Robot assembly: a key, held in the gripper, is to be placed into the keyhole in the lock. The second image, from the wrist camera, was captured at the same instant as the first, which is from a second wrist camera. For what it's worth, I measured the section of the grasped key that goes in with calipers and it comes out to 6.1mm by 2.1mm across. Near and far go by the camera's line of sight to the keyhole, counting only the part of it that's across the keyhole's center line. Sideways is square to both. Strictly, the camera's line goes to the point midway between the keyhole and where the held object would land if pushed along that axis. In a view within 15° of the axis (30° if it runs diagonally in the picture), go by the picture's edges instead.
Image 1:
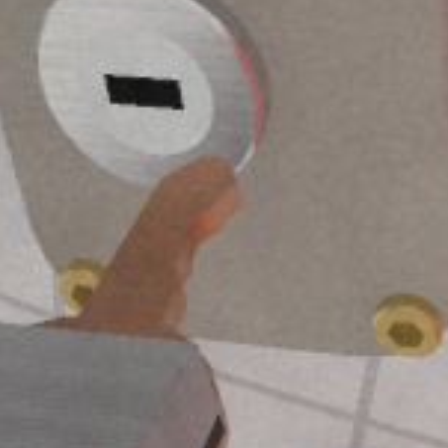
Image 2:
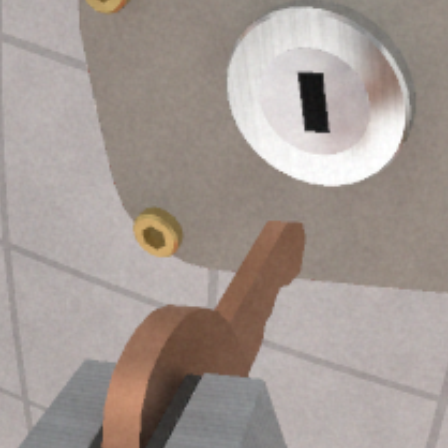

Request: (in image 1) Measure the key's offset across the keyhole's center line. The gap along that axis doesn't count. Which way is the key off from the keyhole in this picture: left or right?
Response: right
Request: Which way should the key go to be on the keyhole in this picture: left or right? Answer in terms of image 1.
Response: left
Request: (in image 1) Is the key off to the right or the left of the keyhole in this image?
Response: The right
